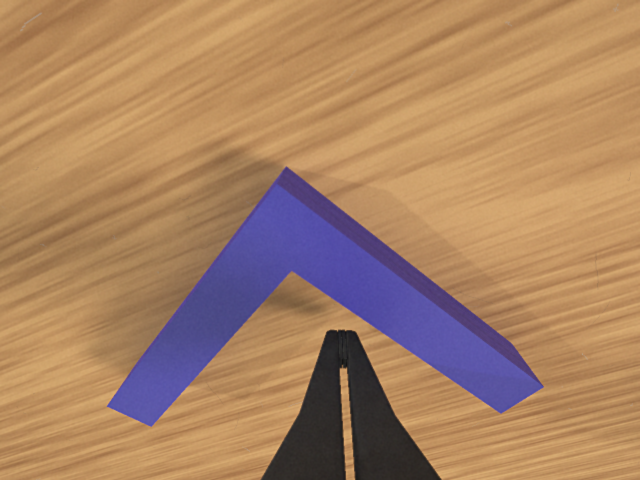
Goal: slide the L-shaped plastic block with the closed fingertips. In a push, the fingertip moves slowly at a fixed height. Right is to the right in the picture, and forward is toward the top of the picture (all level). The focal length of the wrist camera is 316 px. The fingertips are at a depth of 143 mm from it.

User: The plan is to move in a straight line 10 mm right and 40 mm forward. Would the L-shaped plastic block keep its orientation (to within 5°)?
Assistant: No

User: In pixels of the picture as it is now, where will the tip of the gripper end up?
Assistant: [368, 255]

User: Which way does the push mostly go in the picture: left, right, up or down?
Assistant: up

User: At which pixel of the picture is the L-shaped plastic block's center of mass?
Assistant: [309, 311]
